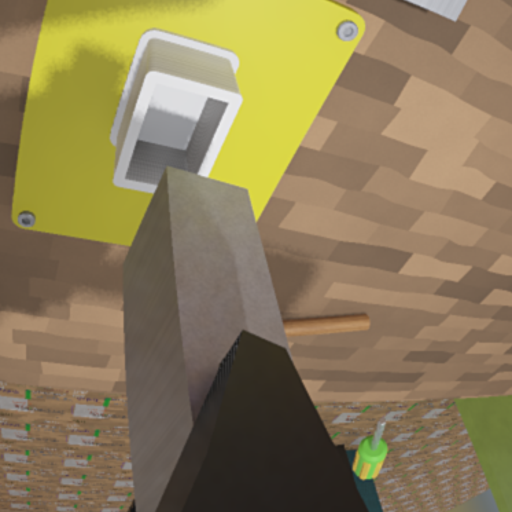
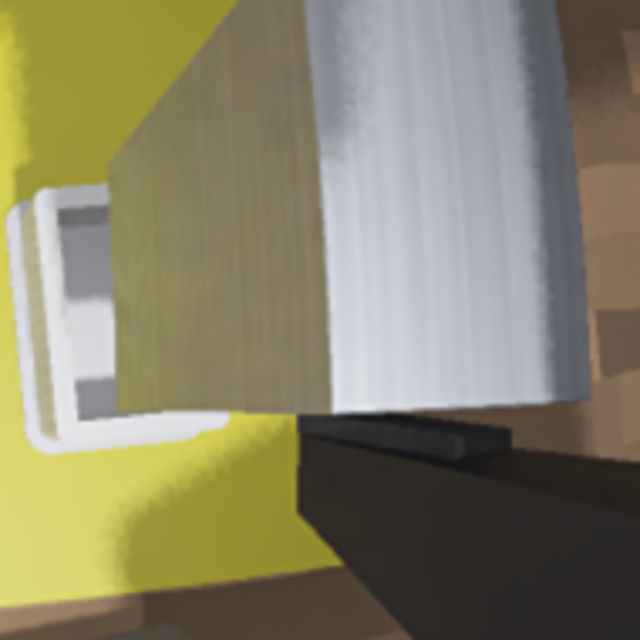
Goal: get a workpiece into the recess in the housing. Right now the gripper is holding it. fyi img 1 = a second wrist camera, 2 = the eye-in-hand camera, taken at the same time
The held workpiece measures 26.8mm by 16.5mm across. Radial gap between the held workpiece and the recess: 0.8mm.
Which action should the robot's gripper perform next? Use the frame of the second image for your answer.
Turn the workpiece 4° counterclockwise, as seen from its tail end. Then guide it straight in.
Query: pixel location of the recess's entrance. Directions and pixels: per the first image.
(174, 141)
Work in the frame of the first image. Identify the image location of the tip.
(181, 227)
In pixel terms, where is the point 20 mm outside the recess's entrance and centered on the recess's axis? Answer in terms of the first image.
(178, 193)
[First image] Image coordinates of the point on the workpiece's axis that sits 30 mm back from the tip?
(196, 357)
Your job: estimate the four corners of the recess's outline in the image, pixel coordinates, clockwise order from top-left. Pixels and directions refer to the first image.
(156, 83), (229, 102), (190, 192), (124, 179)
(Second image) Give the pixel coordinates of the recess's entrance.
(133, 308)
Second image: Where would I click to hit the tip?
(186, 285)
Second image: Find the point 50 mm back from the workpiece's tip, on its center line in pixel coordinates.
(348, 212)
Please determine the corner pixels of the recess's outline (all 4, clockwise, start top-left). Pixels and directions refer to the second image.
(56, 208), (186, 197), (209, 408), (77, 422)
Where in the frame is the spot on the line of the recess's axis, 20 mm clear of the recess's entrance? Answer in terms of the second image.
(166, 294)
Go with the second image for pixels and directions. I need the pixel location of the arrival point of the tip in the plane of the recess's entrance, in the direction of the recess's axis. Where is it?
(133, 308)
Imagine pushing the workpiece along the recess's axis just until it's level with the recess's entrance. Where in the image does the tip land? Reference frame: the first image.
(174, 142)
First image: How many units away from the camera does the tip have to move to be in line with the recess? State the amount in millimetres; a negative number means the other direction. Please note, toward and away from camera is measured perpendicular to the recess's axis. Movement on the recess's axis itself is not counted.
-0.1
